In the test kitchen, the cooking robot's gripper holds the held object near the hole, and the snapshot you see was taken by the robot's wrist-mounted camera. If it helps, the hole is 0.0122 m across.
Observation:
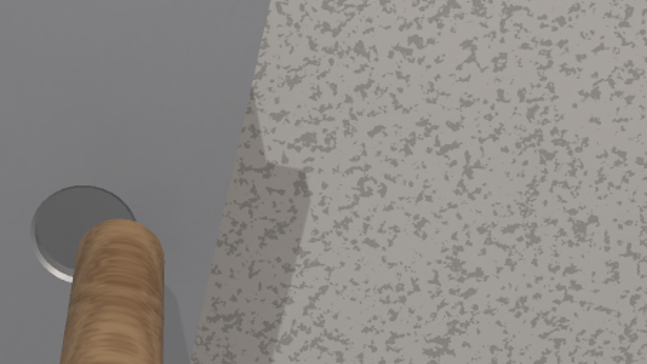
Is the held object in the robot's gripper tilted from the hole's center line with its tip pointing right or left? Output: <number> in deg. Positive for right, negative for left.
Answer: 0
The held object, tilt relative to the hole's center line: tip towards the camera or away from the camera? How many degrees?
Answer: 0 degrees
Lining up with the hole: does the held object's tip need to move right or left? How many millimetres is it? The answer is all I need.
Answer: 5 mm left
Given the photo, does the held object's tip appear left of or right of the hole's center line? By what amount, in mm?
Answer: 5 mm right
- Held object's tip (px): (120, 259)
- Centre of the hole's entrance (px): (84, 235)
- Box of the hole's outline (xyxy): [34, 189, 134, 280]
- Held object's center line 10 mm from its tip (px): (116, 303)
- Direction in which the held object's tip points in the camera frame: [0.05, -0.26, 0.96]
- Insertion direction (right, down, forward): [0.06, -0.27, 0.96]
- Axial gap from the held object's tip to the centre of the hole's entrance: 5 mm
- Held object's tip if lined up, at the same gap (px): (81, 255)
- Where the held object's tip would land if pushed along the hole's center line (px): (122, 238)
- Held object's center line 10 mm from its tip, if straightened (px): (116, 303)
